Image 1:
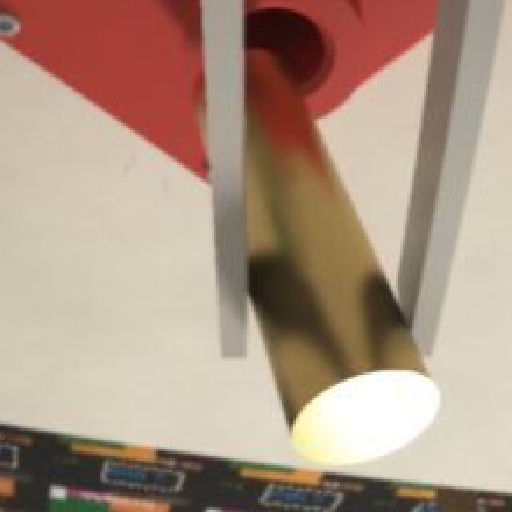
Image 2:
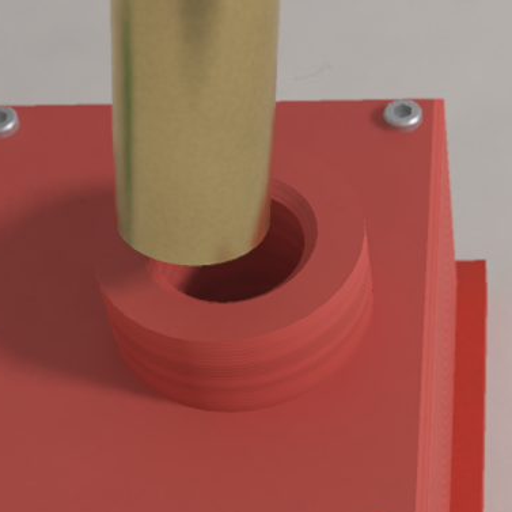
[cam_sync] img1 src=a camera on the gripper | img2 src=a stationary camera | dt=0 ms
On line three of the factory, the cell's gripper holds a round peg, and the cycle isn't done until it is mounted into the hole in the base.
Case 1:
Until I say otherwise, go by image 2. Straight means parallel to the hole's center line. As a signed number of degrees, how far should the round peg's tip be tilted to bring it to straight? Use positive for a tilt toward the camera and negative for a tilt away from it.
-8°

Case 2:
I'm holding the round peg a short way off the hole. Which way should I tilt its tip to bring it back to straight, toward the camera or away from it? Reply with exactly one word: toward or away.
away

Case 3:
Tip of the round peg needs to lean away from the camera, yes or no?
Yes

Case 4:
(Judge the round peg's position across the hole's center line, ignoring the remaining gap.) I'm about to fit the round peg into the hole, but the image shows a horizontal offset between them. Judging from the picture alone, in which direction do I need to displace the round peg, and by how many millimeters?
Right, 3.7 mm.

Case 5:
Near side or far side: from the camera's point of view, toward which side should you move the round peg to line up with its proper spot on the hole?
Far side

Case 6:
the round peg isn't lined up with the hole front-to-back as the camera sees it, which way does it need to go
back, away from the camera

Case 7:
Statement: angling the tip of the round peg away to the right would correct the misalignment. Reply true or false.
true
